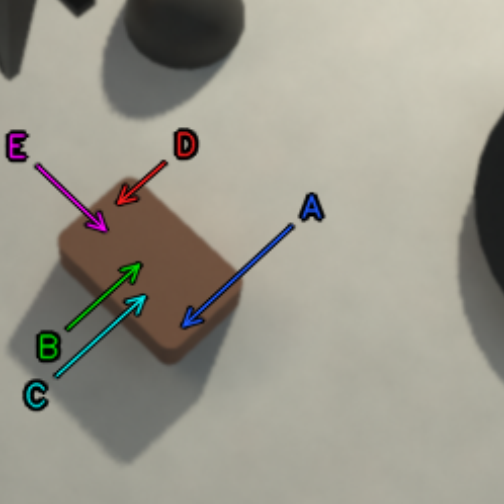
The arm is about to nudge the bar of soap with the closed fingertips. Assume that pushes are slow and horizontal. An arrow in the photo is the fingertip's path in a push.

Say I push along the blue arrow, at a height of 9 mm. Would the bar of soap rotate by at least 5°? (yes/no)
yes
